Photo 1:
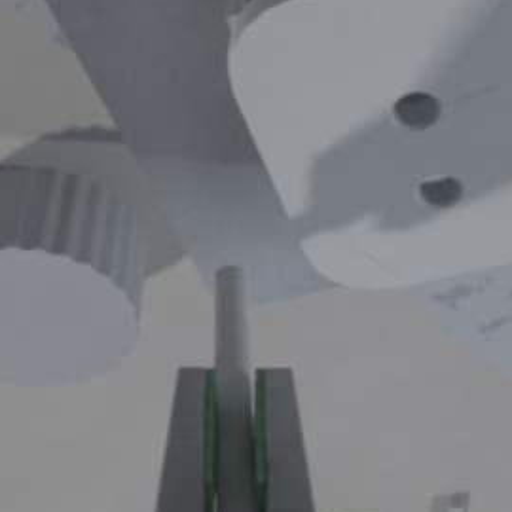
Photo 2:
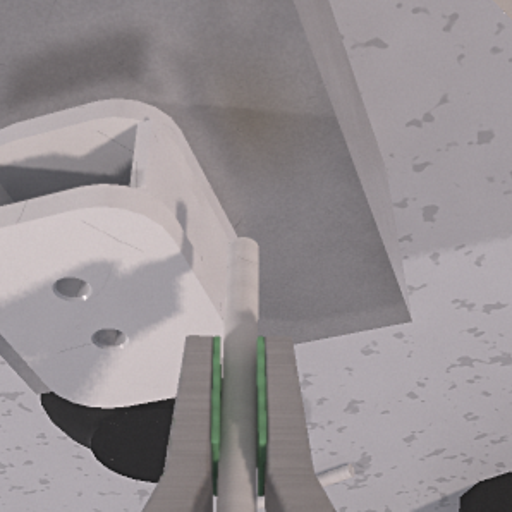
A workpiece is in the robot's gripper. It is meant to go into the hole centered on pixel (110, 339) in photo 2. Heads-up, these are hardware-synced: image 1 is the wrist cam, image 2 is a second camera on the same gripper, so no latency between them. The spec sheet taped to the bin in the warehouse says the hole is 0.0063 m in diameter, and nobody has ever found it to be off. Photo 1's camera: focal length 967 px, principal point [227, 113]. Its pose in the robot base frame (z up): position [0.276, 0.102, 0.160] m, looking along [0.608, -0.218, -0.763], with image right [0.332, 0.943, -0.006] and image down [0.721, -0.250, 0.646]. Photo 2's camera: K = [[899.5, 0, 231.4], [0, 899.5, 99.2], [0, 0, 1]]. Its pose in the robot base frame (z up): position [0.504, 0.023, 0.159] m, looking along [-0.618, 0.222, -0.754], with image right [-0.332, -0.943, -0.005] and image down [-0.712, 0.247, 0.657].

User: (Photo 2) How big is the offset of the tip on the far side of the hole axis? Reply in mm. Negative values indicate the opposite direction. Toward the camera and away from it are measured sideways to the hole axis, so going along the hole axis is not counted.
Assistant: -34
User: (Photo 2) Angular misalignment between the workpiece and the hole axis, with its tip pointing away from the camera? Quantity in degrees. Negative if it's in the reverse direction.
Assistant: +2
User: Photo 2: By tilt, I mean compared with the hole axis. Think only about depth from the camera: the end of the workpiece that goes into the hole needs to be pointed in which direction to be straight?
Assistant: Toward the camera
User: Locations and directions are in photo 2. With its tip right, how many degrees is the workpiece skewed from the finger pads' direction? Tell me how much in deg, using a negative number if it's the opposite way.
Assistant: +1
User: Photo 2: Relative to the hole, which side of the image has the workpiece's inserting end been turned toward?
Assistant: Right
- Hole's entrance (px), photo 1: [415, 111]
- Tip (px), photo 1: [230, 275]
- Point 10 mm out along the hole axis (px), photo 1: [426, 160]
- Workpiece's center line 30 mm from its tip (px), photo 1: [234, 450]
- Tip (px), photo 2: [243, 247]
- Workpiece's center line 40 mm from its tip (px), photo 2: [237, 466]
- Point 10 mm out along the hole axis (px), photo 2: [104, 384]
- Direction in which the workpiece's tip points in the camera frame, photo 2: [0.03, -0.62, 0.78]
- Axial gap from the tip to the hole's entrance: 3 mm
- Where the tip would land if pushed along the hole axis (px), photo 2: [243, 234]
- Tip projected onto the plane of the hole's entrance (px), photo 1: [230, 261]
